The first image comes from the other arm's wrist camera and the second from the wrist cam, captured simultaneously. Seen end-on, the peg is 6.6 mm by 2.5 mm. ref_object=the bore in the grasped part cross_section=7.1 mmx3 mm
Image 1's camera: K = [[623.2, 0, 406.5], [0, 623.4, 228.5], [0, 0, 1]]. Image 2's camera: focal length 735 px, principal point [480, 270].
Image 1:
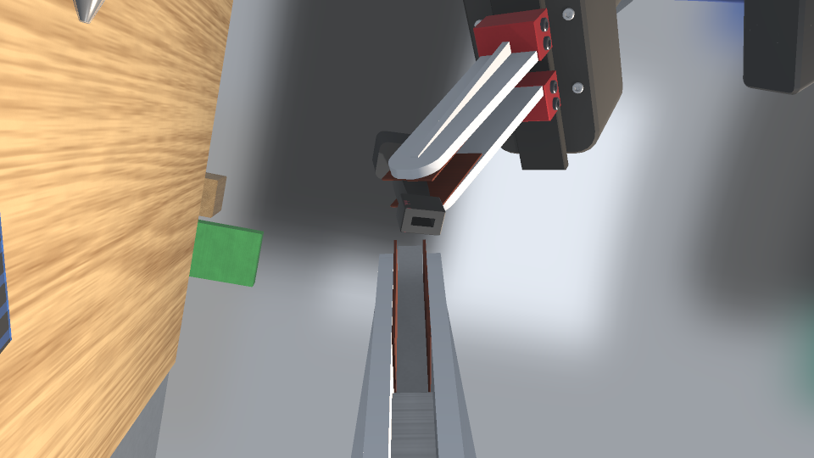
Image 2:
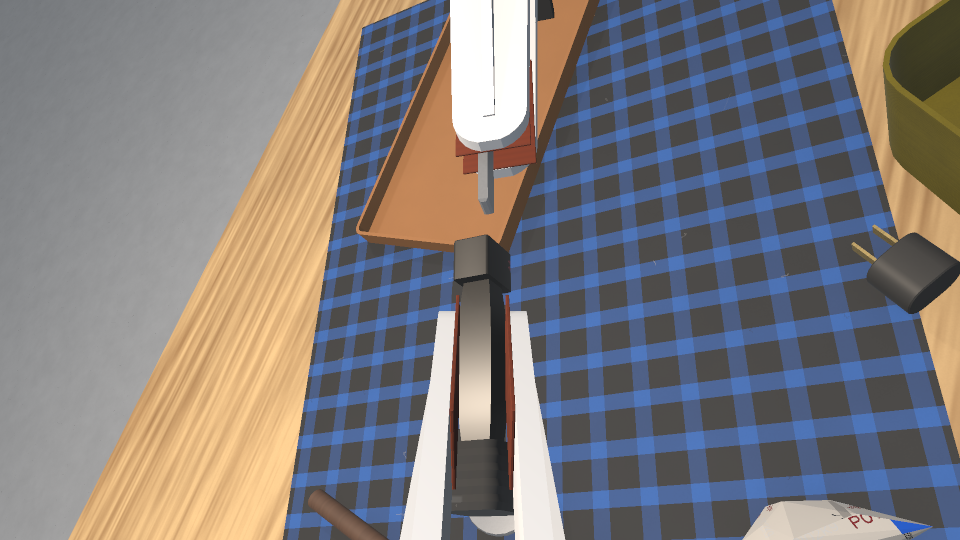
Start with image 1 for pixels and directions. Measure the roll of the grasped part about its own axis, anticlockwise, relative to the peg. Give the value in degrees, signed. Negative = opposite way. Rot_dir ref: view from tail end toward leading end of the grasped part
12

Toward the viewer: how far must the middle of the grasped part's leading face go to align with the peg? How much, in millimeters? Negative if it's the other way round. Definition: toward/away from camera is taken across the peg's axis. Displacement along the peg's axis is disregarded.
-0.1

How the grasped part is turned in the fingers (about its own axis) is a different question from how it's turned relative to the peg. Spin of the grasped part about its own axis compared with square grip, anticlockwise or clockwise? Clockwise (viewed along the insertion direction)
anticlockwise

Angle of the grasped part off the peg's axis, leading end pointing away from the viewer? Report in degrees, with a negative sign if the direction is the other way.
-2

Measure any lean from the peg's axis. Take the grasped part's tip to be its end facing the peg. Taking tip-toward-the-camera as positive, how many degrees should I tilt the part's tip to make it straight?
-2 degrees

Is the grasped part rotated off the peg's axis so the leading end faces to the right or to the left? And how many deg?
8 degrees right

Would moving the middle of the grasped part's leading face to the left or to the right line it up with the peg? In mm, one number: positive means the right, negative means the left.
-4.1
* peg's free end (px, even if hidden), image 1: [409, 248]
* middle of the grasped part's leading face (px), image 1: [423, 221]
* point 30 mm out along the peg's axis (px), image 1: [409, 197]
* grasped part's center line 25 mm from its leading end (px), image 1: [410, 186]
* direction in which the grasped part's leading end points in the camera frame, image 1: [0.15, 0.49, -0.86]
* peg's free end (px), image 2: [486, 208]
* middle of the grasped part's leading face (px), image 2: [482, 247]
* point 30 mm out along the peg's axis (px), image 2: [486, 317]
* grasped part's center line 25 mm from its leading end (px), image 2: [482, 352]
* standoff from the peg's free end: 14.0 mm
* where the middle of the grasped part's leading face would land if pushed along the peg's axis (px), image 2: [482, 198]
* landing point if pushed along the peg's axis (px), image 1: [424, 247]

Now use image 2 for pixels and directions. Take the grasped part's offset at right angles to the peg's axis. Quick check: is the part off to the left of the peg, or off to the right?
It's off to the left.

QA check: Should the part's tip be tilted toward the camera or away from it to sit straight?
The tip should be tilted 8° away from the camera.

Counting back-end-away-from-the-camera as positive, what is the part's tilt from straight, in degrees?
8 degrees
